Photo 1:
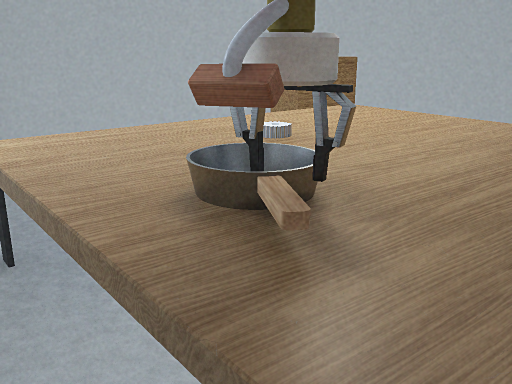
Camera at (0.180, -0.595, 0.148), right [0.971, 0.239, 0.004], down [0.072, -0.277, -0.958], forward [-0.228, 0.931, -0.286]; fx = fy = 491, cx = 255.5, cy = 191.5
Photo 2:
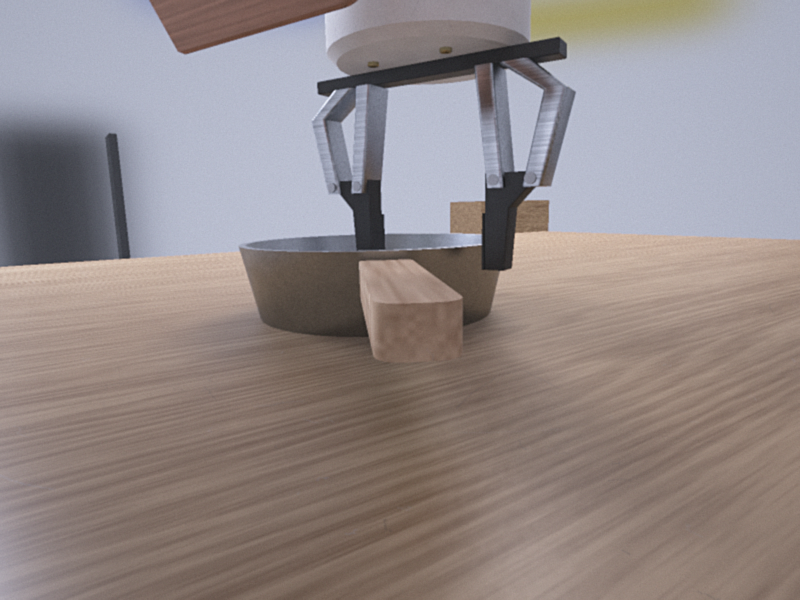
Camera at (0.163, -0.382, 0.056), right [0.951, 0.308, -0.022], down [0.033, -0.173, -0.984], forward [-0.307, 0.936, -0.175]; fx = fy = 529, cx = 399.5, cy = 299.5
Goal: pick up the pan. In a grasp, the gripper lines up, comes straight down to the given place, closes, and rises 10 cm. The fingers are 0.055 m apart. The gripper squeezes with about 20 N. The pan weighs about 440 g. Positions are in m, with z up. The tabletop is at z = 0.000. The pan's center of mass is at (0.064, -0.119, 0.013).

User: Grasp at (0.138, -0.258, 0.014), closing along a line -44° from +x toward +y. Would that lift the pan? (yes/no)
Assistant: no
